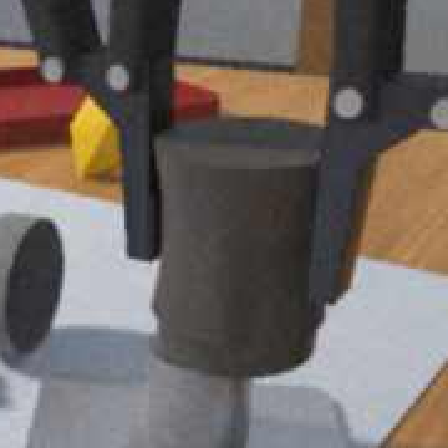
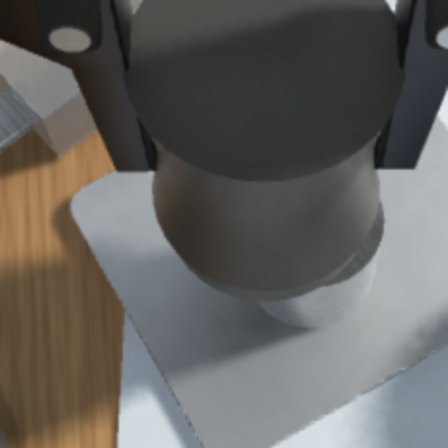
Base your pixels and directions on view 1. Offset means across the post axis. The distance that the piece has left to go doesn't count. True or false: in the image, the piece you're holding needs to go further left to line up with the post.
True
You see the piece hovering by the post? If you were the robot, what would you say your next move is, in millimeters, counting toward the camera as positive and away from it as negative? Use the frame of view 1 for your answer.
-3.6 mm
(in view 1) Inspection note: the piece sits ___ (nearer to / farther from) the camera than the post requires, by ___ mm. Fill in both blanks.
Nearer to, 3.6 mm
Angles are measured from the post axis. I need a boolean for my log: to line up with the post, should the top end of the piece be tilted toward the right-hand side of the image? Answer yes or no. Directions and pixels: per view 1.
yes
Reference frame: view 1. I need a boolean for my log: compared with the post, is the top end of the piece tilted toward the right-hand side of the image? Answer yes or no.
no
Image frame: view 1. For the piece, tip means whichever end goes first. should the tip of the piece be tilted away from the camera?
no
